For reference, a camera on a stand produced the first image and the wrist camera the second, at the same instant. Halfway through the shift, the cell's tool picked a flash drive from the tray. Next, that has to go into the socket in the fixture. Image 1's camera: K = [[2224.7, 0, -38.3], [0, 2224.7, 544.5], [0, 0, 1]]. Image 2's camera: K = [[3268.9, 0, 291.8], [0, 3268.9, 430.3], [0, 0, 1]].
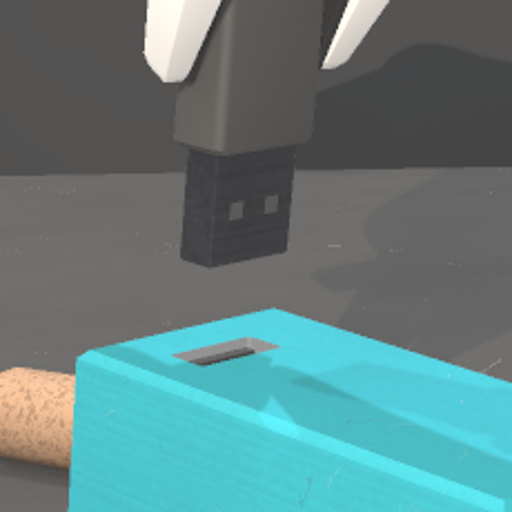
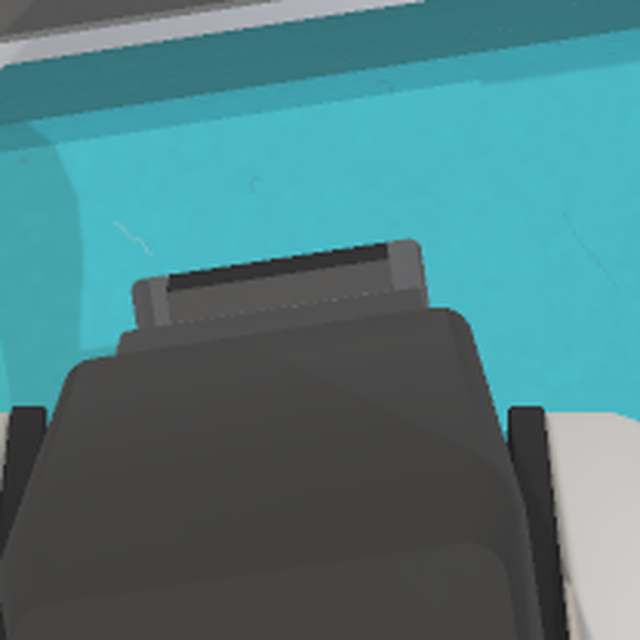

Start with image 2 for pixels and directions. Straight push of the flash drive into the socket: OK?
Yes. It's lined up and straight, so guide it straight in.
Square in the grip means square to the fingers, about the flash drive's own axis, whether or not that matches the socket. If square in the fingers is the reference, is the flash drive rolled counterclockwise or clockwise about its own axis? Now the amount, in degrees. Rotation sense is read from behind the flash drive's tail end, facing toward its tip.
counterclockwise, 9°
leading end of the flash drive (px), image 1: (233, 256)
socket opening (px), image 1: (226, 351)
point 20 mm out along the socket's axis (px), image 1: (241, 166)
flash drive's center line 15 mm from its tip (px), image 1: (245, 114)
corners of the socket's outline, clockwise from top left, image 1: (169, 355), (249, 336), (282, 347), (202, 366)
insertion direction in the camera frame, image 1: [-0.03, 0.93, 0.38]
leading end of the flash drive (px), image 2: (279, 364)
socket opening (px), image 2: (282, 315)
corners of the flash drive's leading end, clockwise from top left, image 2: (118, 330), (423, 285), (439, 397), (136, 442)
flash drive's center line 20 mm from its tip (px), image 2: (276, 477)
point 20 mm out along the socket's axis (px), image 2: (281, 410)
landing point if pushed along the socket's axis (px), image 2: (280, 317)
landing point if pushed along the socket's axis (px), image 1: (226, 351)
